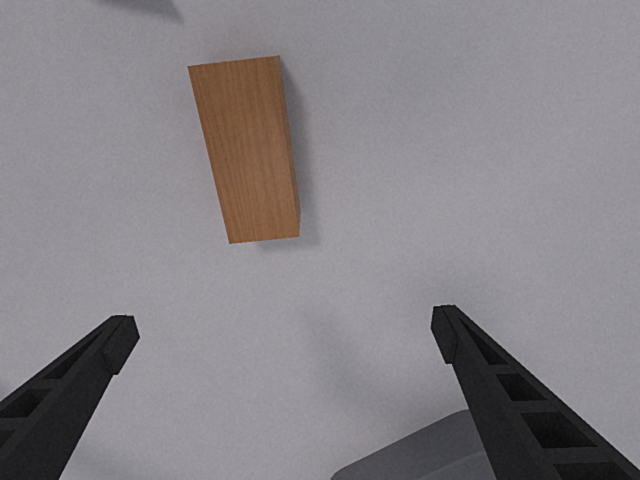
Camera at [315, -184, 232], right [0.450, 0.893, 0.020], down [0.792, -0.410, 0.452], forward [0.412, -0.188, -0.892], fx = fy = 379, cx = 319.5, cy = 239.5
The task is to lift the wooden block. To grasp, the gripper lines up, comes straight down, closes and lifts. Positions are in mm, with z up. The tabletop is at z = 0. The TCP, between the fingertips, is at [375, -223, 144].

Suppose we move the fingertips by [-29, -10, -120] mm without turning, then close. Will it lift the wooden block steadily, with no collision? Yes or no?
Yes

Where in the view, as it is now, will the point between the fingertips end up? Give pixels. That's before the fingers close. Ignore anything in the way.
[257, 149]

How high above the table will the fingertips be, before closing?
24 mm

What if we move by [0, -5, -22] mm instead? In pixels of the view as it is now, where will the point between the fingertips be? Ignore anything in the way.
[277, 285]

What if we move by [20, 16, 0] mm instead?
[364, 348]
